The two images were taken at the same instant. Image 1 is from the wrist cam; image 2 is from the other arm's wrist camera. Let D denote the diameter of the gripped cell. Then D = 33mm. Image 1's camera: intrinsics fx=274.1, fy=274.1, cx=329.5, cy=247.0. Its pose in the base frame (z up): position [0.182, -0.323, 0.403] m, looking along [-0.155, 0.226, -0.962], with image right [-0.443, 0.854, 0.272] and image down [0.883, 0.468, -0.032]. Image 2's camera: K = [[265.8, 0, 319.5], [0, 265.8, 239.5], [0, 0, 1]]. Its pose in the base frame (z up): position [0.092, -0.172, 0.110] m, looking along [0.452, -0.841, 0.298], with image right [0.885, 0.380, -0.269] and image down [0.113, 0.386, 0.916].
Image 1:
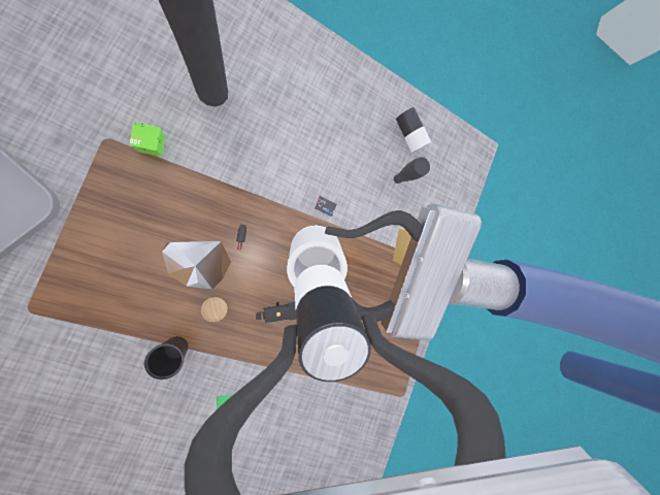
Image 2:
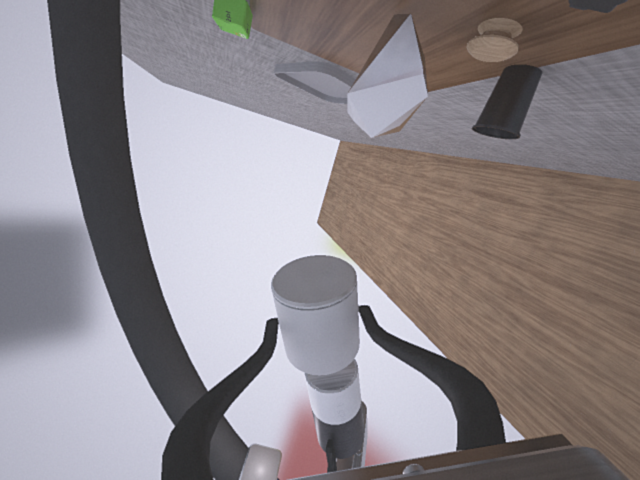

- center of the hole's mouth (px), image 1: (317, 269)
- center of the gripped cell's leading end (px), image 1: (319, 287)
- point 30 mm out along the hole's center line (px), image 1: (318, 288)
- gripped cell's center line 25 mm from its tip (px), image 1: (324, 309)
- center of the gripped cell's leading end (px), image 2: (331, 368)
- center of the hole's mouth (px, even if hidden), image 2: (322, 341)
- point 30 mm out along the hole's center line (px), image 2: (326, 375)
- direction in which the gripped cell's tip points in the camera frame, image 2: [-0.13, -0.92, -0.38]
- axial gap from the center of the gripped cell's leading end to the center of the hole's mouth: 21.9 mm
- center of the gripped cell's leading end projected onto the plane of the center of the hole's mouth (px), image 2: (328, 342)
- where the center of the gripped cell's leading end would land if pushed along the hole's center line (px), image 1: (318, 274)
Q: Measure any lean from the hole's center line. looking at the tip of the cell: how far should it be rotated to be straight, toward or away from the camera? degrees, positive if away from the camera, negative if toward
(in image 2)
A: -5°
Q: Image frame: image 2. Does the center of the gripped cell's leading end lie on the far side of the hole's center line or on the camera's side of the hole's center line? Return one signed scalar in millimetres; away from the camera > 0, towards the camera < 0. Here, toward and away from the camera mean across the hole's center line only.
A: -1.7
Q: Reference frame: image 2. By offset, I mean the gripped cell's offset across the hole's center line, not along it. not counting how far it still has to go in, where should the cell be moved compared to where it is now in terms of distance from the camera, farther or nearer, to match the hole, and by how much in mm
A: farther, 1.7 mm
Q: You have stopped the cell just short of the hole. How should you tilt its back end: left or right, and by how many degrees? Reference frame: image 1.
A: Left, 4°
